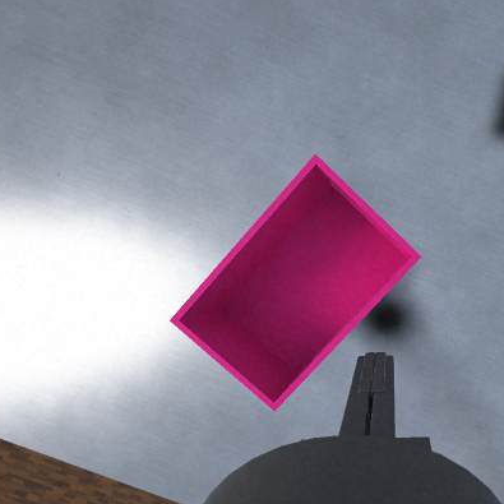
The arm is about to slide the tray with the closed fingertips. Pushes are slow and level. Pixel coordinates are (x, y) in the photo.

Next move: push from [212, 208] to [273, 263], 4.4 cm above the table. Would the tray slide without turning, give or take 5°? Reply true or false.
true
